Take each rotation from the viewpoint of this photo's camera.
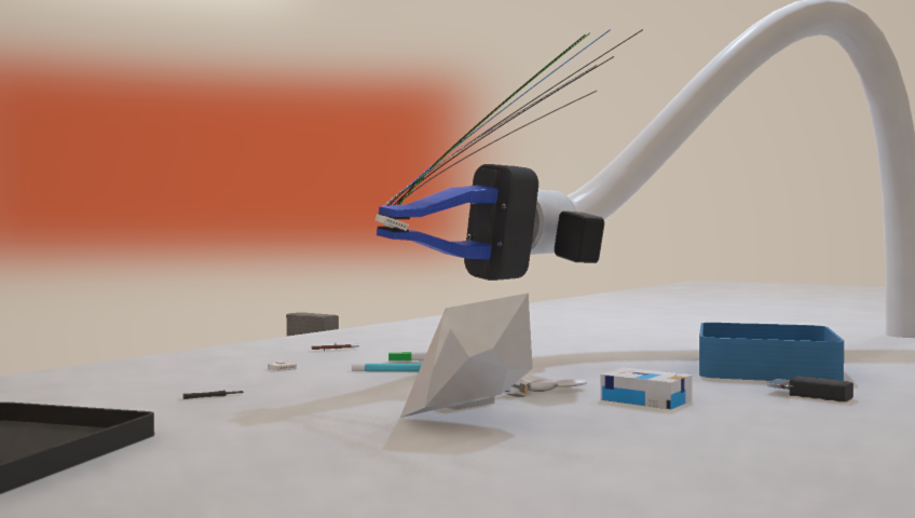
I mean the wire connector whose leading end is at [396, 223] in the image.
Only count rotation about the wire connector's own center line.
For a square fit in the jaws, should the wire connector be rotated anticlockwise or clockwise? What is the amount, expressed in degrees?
15° anticlockwise
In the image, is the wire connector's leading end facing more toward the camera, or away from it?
toward
